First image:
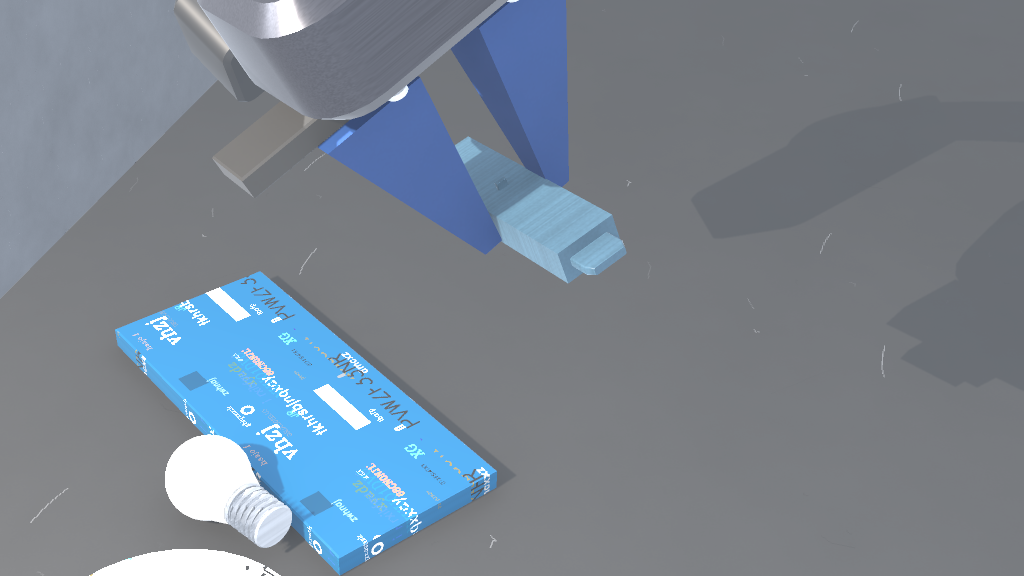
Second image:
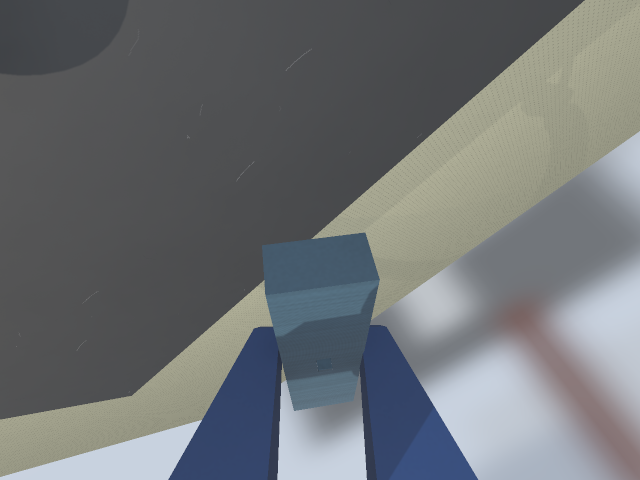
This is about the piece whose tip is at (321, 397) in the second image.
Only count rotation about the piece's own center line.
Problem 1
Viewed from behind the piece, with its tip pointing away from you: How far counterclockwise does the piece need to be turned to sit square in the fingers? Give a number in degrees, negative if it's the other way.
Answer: -8
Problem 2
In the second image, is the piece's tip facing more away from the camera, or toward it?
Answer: away
